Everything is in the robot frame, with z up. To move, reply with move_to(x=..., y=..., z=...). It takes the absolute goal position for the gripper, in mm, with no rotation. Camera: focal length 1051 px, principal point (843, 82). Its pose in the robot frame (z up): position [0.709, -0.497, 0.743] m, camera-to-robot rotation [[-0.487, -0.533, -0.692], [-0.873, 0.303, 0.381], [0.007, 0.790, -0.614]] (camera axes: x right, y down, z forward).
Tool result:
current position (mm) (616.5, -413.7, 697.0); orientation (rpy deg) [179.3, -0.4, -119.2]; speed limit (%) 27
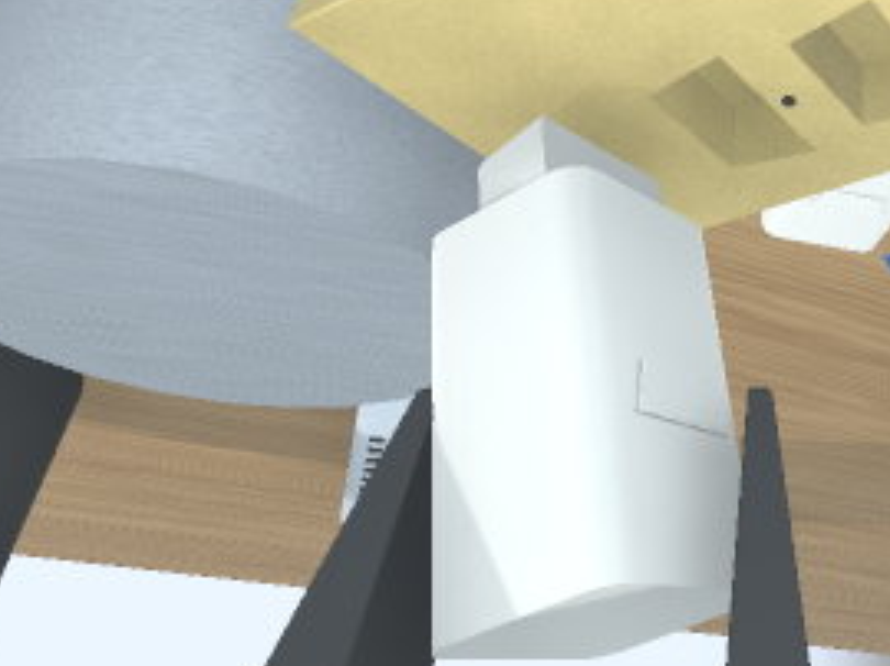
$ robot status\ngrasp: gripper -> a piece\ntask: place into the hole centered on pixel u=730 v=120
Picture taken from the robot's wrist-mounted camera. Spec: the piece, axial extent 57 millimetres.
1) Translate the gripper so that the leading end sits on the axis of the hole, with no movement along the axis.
move_to(x=609.0, y=-434.9, z=697.0)
